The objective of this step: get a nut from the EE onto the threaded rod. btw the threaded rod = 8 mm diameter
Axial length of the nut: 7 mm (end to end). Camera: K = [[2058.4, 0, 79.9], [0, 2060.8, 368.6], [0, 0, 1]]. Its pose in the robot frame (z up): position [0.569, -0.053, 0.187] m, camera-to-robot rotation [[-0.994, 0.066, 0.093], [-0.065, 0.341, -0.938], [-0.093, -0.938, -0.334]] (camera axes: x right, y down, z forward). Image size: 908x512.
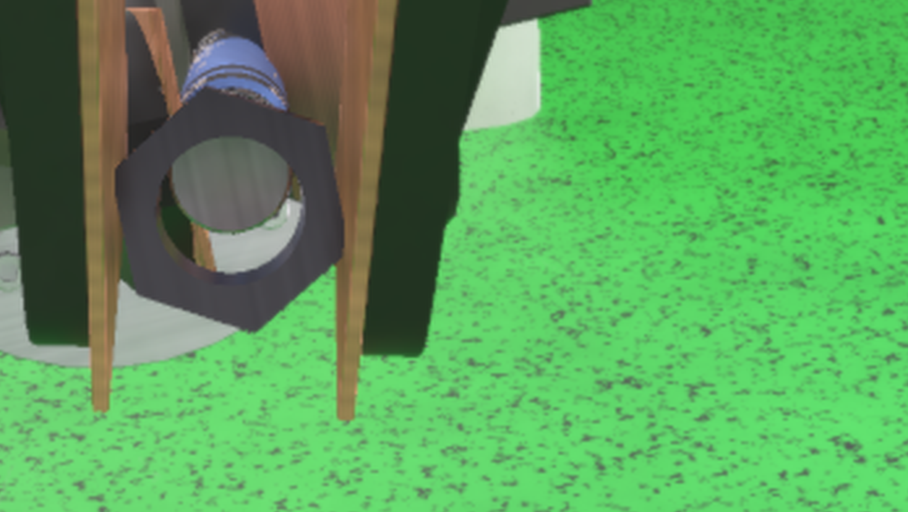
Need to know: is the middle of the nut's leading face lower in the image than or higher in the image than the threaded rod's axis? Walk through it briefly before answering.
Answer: Leading end at (230, 202), threaded rod at (230, 173)
Gap along the axis ≈ 1.2 mm
Pushed straight on, it lands at (230, 199)
Its miss has a component of 26.4 px toward the bottom of the picture
Scale that way ≈ 15.97 px/mm
Offset = 26.4 / 15.97 = 1.7 mm
=> Lower
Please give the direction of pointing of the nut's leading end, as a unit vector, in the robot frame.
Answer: [0.01, -0.98, -0.19]
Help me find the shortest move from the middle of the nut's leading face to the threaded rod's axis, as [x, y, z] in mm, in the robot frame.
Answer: [-0.1, -0.2, 1.6]
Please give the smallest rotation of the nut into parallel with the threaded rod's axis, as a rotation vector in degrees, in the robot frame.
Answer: [-3, 0, 0]
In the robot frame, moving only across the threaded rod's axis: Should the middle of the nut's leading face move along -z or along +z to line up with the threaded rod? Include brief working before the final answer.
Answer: Move right ≈ 0.0 mm, along [-1.00, 0.01, -0.08]
Move toward the bottom of the picture ≈ -1.7 mm, along [0.08, 0.13, -0.99]
z: 0.0 × -0.08 + -1.7 × -0.99 = 1.7 mm
=> +z
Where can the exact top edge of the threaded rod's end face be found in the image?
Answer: (230, 111)
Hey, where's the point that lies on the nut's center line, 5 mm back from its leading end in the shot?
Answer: (230, 209)
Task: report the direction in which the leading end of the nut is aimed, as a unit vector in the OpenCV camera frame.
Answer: [0.07, -0.16, 0.98]
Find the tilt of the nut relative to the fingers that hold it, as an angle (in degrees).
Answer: 52°
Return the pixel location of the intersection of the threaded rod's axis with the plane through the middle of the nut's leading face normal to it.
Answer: (229, 175)
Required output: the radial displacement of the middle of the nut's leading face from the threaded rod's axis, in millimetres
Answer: 1.7 mm
